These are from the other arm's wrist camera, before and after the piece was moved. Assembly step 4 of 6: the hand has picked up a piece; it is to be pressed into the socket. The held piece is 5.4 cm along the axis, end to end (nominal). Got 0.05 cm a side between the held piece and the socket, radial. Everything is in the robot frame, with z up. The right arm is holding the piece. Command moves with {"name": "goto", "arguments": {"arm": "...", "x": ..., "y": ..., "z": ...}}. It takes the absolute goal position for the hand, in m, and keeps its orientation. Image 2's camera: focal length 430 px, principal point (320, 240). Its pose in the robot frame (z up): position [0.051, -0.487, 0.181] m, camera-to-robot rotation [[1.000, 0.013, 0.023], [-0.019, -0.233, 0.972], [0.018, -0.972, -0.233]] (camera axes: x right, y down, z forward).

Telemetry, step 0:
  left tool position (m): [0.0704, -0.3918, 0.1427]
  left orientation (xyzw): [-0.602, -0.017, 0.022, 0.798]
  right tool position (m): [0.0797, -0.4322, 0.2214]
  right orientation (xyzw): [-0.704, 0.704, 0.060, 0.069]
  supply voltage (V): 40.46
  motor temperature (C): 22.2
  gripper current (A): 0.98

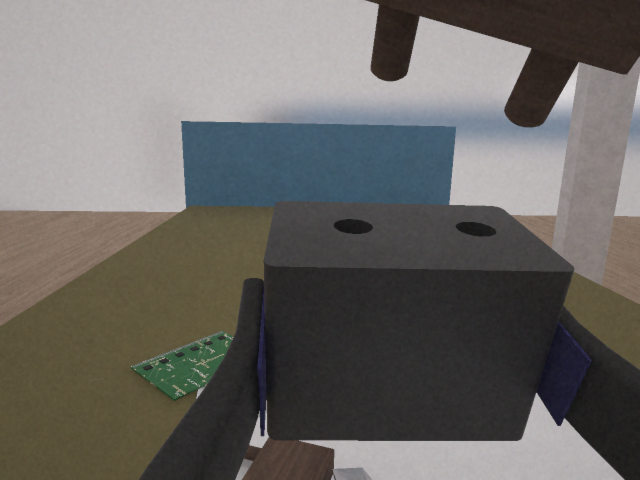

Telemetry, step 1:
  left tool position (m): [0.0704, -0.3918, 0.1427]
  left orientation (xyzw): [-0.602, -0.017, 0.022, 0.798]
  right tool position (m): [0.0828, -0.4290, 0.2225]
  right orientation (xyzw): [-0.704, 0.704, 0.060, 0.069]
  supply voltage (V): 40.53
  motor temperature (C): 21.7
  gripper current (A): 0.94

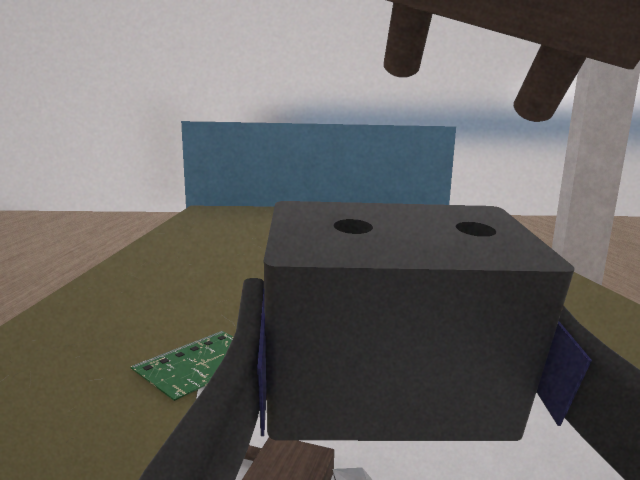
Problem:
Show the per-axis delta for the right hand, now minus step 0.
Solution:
[0.0031, 0.0032, 0.0011]
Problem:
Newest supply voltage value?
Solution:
40.53 V
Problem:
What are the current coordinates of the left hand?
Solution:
[0.0704, -0.3918, 0.1427]
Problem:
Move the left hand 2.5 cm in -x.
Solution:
{"name": "goto", "arguments": {"arm": "left", "x": 0.0454, "y": -0.3918, "z": 0.1427}}
